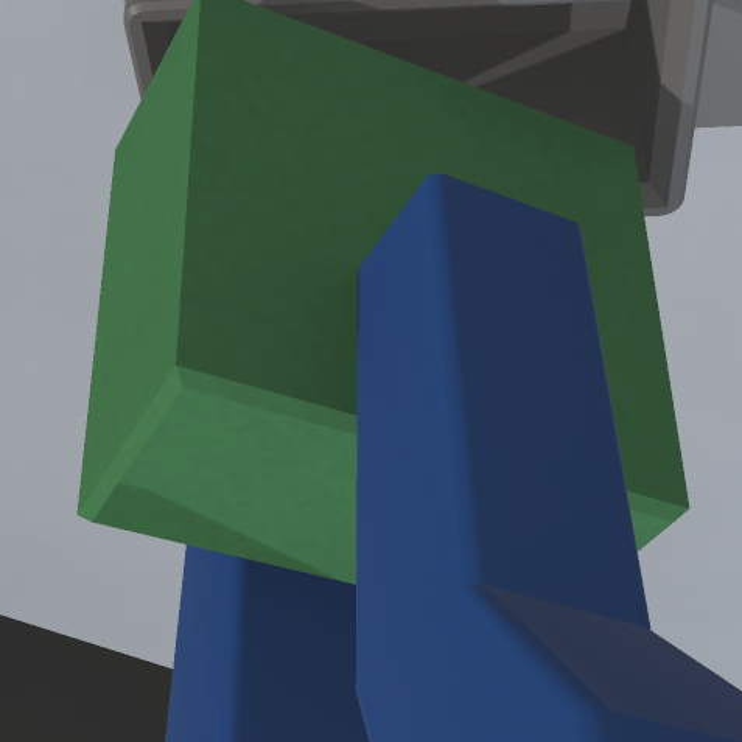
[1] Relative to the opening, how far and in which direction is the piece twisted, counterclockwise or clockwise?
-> It's twisted 30° clockwise.
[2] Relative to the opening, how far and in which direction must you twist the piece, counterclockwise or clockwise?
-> Twist it 30° counterclockwise.
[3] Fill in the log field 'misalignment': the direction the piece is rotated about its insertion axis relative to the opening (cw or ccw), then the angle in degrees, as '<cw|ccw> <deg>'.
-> cw 30
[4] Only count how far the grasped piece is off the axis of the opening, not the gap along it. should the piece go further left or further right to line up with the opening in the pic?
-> further right
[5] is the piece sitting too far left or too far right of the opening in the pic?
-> too far left
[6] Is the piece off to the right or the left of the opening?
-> It's off to the left.
